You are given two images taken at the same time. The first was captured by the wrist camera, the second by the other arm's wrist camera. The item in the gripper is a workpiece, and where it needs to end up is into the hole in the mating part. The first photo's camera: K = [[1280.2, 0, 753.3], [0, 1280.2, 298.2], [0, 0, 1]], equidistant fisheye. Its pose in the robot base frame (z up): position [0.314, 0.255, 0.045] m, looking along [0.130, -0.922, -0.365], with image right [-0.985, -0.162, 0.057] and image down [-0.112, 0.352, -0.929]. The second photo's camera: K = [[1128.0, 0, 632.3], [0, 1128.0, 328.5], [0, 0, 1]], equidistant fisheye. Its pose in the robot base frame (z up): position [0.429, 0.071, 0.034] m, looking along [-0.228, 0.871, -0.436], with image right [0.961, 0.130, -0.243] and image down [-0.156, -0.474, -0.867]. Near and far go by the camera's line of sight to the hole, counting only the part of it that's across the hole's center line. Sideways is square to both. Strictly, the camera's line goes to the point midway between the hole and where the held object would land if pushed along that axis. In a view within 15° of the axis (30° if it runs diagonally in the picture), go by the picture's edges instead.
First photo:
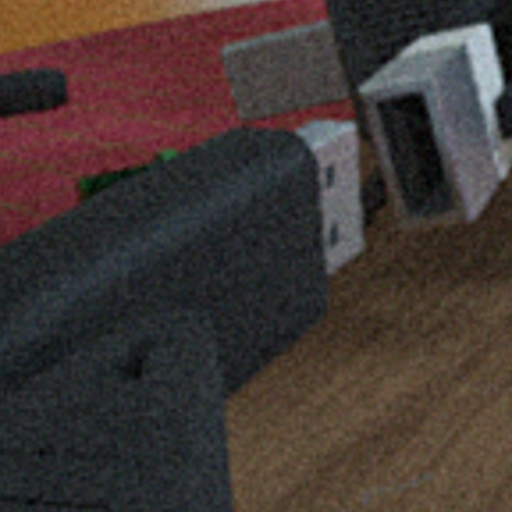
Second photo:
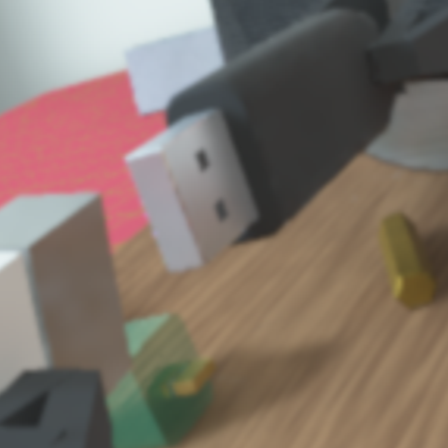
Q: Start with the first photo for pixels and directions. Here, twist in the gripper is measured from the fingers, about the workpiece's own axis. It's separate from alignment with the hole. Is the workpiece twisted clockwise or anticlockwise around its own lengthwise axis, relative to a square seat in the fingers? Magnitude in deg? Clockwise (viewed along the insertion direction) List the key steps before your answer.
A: Across its tip, its midline runs from (335, 121) to (342, 247)
Square in the fingers, that would run from (331, 120) to (346, 247)
So it's rolled about 4° clockwise
Answer: 4 deg clockwise
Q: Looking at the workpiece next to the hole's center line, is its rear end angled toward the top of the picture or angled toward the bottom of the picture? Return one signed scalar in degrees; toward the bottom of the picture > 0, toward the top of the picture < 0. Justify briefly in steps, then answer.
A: Tip at (338, 185)
20 mm back along its center line: (223, 260)
If it were straight, that would be at (255, 270)
The difference has a component of 9.6 px toward the top of the picture
At about 12.17 px/mm, that's 9.6 / 12.17 = 0.8 mm
Its rear end leans asin(0.8 / 20) = 2° that way, so its tip points toward the bottom of the picture
Answer: -2
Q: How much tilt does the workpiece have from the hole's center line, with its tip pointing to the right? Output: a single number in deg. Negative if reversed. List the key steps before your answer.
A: Tip at (338, 185)
20 mm back along its center line: (223, 260)
If it were straight, that would be at (255, 270)
The difference has a component of 32.2 px to the left
At about 11.51 px/mm, that's 32.2 / 11.51 = 2.8 mm
Its rear end leans asin(2.8 / 20) = 8° that way, so its tip points to the right
Answer: 8
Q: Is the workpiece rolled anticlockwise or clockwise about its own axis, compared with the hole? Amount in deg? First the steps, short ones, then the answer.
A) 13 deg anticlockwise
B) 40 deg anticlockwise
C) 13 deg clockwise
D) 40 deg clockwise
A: Across its tip, its midline runs from (335, 121) to (342, 247)
Matched to the hole, that would run from (322, 121) to (355, 247)
So it's rolled about 13° clockwise
Answer: C
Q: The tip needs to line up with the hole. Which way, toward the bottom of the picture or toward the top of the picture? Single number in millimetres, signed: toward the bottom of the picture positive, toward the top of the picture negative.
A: 1.2
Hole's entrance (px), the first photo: (415, 156)
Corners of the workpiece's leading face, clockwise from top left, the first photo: (313, 119), (357, 122), (364, 249), (321, 245)
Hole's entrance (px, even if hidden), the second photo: (77, 281)
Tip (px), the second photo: (164, 212)
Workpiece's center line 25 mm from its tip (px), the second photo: (275, 127)
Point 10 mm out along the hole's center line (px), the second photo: (124, 240)
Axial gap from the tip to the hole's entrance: 12.2 mm
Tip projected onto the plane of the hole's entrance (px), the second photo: (109, 259)
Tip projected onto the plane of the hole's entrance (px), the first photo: (378, 145)
